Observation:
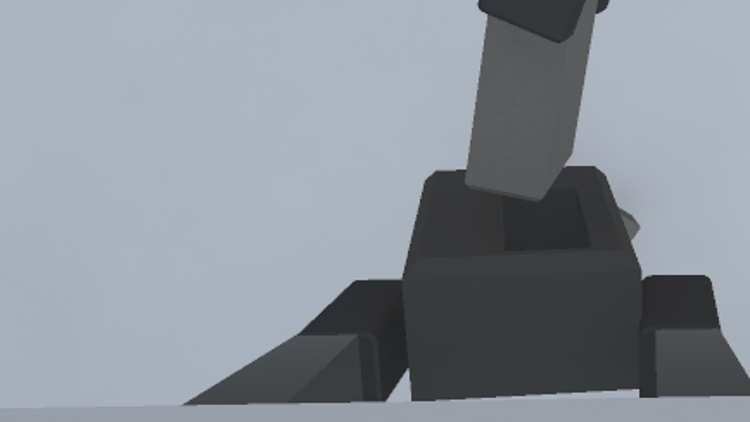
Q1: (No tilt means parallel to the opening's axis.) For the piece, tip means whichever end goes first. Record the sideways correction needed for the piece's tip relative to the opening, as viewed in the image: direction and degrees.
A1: Right, 11.0°

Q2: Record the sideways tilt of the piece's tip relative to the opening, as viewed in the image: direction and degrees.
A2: Left, 11.0°

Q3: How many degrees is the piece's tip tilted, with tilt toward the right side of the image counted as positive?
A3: -11.0°

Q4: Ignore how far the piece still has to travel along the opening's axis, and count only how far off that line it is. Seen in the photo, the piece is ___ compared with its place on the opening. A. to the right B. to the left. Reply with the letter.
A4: B

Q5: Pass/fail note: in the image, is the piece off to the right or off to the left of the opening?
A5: Off to the left

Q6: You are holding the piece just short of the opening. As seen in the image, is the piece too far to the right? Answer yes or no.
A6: No

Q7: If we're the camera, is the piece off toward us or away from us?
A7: away from us

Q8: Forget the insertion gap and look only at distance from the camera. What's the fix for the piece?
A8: Move it toward the camera.

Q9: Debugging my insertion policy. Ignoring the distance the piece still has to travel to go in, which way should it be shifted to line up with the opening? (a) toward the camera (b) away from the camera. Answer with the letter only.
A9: a
